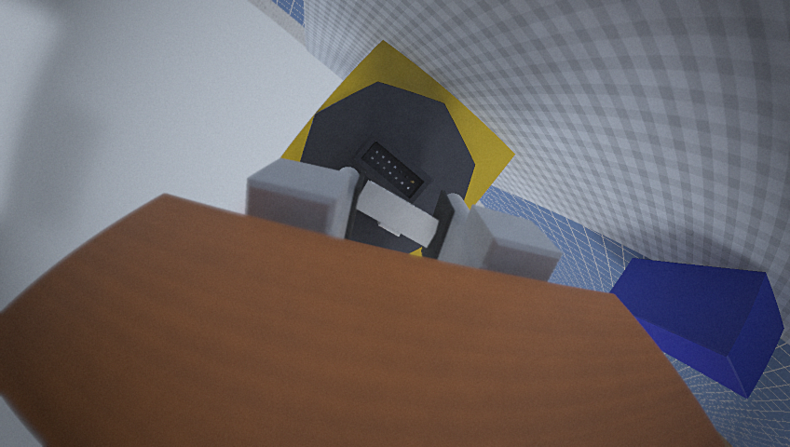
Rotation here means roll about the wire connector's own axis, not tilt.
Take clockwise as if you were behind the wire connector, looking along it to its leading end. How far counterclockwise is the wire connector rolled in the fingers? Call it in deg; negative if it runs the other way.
-16
